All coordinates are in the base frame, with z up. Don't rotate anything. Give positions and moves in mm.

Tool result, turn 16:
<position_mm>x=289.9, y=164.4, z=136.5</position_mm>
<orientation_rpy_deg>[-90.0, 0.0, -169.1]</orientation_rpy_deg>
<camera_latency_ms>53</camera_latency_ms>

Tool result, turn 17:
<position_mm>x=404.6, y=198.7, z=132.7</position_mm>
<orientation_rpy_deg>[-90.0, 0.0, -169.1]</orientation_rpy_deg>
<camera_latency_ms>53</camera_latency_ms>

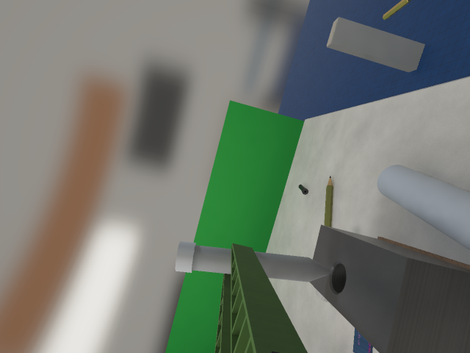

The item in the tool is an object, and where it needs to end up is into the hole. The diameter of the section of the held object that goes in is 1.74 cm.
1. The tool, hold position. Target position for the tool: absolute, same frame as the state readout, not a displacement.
x=404.6, y=198.7, z=132.7
